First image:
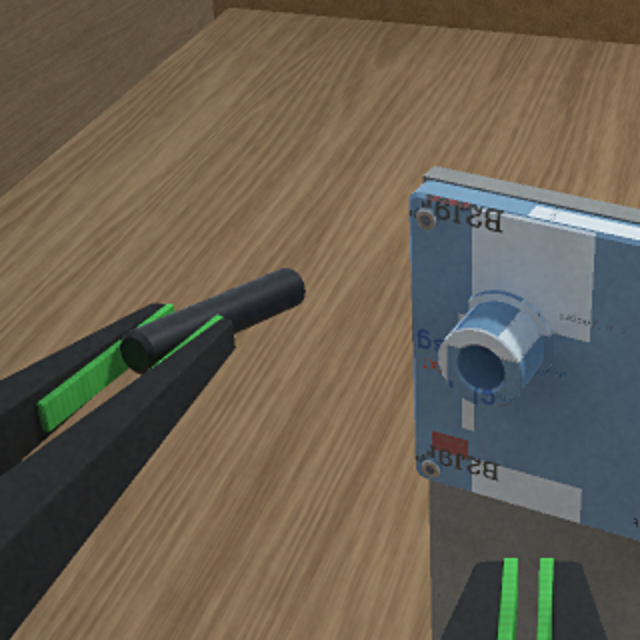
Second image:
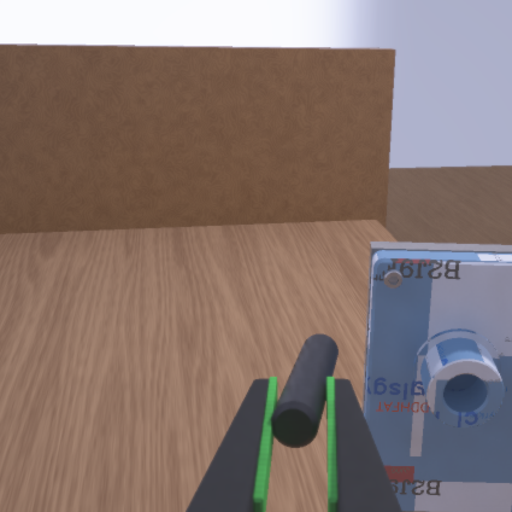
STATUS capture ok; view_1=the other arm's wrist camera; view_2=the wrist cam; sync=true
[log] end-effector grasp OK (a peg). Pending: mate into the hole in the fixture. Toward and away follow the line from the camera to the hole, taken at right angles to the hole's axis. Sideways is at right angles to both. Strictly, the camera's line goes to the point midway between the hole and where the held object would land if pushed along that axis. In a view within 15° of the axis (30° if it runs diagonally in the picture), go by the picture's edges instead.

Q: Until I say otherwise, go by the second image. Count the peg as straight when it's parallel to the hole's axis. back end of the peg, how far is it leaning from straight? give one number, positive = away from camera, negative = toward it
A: -11°
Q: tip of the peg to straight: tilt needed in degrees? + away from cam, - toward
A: -11°
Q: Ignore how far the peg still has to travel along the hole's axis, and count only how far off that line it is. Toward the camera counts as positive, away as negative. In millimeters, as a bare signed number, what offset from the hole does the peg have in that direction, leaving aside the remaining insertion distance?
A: 27.1
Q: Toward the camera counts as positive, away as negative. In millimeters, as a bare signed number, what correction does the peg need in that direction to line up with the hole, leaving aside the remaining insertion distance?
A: -27.1
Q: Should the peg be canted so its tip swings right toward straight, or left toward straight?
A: Left
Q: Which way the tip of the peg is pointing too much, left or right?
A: It points too much to the right.
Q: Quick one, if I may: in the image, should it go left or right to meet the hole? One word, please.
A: right
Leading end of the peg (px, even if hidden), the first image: (292, 286)
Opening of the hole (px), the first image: (479, 369)
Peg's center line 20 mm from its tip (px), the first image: (231, 312)
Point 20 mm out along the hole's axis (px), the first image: (439, 416)
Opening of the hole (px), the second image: (465, 394)
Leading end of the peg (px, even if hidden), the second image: (320, 350)
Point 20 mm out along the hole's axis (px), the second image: (481, 437)
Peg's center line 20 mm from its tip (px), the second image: (311, 377)
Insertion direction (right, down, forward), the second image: [0.00, -0.30, 0.95]
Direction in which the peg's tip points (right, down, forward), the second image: [0.10, -0.12, 0.99]
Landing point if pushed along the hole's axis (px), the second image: (320, 327)
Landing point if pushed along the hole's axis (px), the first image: (322, 260)
